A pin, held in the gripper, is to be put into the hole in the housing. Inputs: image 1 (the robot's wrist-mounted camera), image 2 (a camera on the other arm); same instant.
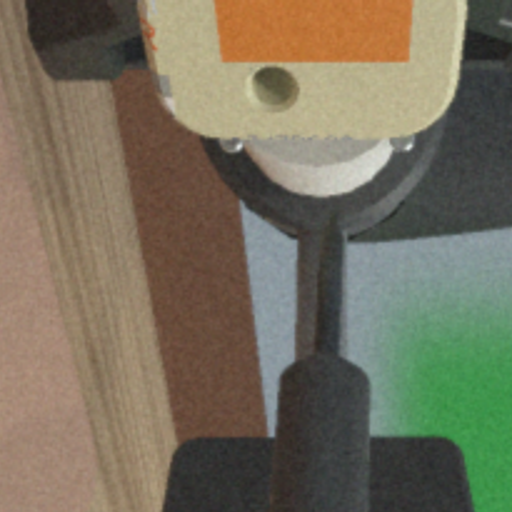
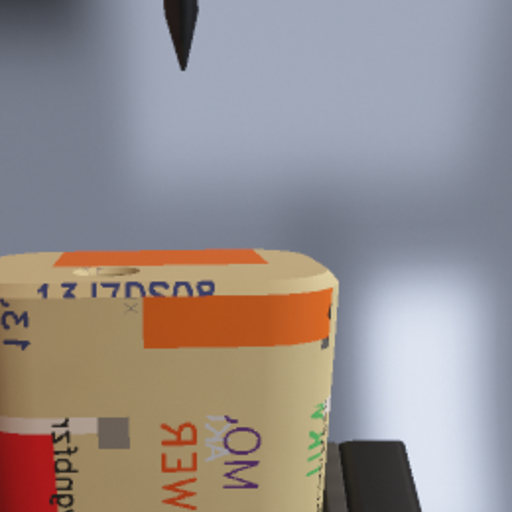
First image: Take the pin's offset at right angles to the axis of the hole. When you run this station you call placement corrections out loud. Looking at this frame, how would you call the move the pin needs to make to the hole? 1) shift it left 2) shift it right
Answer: 1

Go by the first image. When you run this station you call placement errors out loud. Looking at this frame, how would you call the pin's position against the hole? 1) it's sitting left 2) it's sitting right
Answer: 2

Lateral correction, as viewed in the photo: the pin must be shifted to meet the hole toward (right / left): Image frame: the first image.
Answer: Left

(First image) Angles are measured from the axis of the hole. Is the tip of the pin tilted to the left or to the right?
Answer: The tip is tilted to the right.

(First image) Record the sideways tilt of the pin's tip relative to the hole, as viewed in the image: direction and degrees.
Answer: Right, 2.3°

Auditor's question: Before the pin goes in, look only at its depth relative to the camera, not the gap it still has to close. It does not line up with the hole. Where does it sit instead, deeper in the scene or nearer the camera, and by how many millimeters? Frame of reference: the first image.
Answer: Deeper in the scene, 2.8 mm

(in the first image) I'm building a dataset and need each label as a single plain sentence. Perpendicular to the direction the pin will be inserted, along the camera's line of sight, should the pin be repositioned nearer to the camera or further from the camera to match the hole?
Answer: It should be repositioned nearer to the camera.

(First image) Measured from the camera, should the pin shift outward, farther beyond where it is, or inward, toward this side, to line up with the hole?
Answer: Inward
